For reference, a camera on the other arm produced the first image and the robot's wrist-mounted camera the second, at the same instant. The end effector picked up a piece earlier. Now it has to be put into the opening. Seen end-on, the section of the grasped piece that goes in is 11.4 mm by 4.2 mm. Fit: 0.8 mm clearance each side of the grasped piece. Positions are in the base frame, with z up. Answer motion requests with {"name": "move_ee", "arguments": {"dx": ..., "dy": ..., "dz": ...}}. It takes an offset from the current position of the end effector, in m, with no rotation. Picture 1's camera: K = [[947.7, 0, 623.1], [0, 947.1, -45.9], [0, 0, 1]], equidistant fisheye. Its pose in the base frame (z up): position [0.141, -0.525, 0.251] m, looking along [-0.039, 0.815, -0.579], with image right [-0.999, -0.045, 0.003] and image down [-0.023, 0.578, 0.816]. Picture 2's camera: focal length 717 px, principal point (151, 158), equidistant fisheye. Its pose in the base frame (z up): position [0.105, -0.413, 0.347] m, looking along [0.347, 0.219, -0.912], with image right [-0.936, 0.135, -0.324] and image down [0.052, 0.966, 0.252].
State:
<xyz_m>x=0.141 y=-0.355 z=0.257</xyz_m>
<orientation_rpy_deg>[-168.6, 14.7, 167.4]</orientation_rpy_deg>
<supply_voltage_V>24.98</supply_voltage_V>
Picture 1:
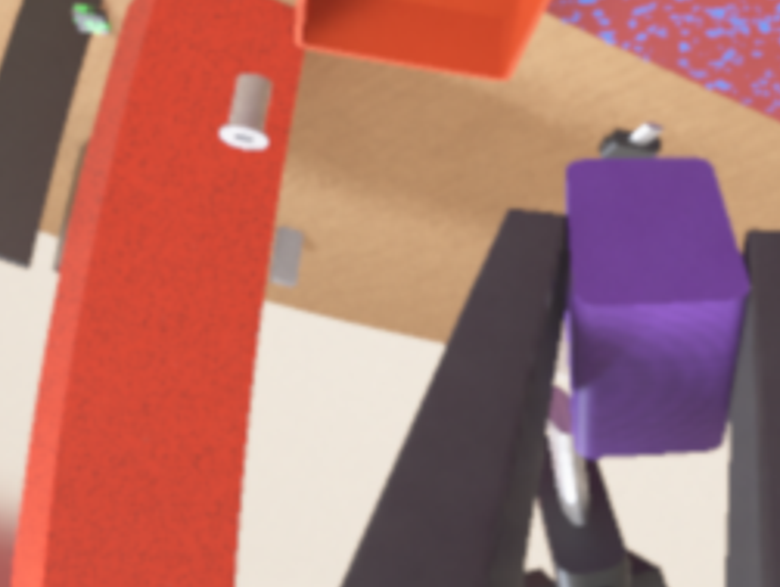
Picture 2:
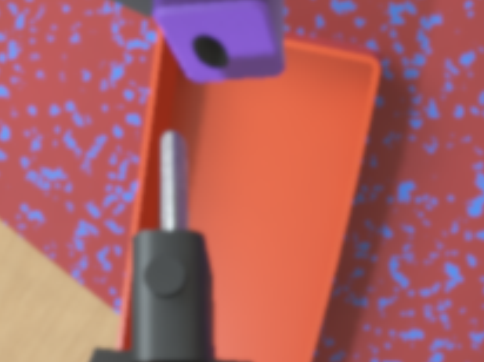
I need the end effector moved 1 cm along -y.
{"name": "move_ee", "arguments": {"dx": 0.000, "dy": -0.010, "dz": 0.000}}

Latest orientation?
[-168.6, 14.7, 167.4]

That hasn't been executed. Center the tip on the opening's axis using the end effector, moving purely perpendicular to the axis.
{"name": "move_ee", "arguments": {"dx": -0.008, "dy": -0.003, "dz": 0.005}}
